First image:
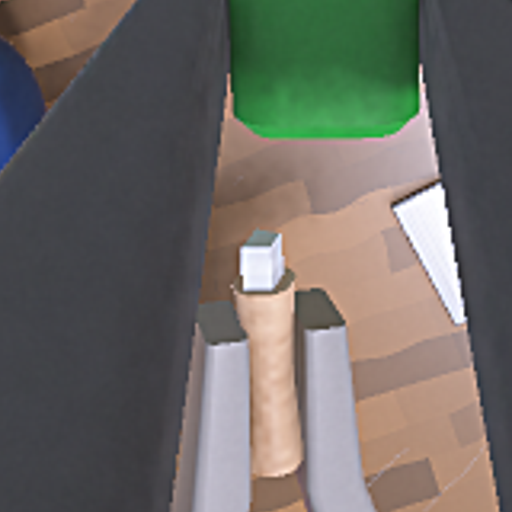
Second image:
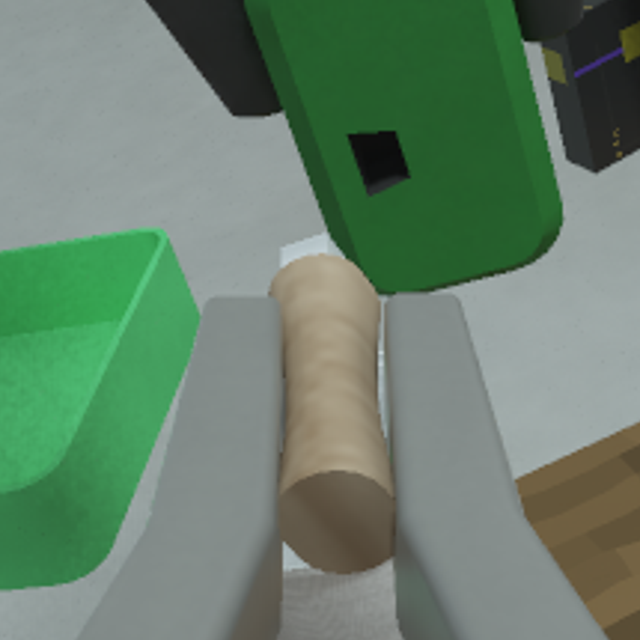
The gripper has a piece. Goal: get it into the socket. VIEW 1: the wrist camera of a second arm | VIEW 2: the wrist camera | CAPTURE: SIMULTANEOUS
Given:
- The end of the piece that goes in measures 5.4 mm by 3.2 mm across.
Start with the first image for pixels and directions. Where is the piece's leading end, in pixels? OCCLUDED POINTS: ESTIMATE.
[262, 239]
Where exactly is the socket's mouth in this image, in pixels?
[295, 86]
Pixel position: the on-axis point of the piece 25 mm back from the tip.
[274, 448]
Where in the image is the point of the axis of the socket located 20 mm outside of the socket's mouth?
[299, 255]
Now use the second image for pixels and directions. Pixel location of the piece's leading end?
[322, 262]
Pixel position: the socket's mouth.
[380, 160]
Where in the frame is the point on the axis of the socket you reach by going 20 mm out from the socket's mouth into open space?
[393, 310]
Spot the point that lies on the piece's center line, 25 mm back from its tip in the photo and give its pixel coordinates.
[340, 511]
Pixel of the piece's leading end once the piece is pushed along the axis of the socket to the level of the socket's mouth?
[319, 141]
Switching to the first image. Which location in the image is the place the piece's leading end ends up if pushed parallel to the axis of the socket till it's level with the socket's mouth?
[258, 95]
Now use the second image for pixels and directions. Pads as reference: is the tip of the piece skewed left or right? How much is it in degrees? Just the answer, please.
Left, 2°
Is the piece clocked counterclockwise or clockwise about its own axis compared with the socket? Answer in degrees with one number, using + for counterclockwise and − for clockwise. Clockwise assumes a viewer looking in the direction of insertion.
15
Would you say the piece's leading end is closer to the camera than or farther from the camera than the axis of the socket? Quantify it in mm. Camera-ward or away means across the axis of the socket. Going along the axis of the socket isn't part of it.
Closer, 1.9 mm
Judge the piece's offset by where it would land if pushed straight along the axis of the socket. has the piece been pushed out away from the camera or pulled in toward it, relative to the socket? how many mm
pulled in toward the camera, 1.9 mm
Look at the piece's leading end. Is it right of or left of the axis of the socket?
Left
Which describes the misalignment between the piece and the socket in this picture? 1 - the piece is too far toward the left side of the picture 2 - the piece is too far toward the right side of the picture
1
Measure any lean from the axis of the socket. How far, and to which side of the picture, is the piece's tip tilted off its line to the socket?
2° to the left
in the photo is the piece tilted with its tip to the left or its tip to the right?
left
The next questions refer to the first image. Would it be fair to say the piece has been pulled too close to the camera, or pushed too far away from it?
pulled
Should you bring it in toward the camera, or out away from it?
Out away from it
